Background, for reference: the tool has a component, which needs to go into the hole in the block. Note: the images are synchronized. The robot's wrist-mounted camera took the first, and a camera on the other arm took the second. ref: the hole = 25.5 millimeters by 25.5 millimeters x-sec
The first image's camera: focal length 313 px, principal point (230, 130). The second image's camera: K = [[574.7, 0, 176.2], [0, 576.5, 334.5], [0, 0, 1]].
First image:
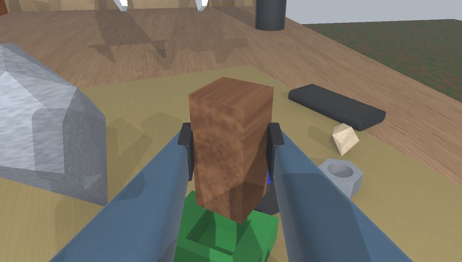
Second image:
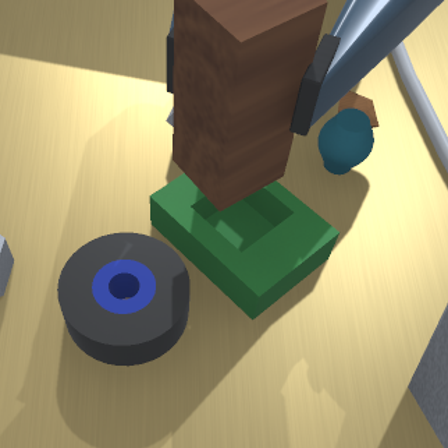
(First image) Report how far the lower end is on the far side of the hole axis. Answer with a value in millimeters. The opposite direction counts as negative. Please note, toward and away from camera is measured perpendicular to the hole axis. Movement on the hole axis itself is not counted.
2
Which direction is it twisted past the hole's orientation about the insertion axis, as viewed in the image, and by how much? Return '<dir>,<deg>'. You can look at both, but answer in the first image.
clockwise,6
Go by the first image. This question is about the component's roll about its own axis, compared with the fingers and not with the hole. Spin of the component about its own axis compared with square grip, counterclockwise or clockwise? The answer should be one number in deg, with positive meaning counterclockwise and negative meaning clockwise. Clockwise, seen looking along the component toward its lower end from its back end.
-31
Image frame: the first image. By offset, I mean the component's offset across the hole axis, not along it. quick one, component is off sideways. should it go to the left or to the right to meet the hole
to the left
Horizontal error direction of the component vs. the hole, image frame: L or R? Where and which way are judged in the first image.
R
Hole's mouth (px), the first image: (219, 228)
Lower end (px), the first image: (232, 198)
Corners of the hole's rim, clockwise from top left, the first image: (209, 206), (251, 219), (231, 256), (185, 238)
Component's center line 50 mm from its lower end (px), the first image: (232, 105)
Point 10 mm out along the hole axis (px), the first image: (218, 214)
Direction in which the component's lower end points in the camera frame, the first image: [0.00, 0.88, 0.48]
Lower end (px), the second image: (227, 168)
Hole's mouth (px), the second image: (242, 209)
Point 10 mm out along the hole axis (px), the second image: (245, 189)
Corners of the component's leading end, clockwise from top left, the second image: (172, 160), (235, 128), (283, 176), (219, 211)
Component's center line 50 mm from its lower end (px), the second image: (247, 18)
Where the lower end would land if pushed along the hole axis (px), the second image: (222, 206)
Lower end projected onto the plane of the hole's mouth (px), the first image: (232, 226)
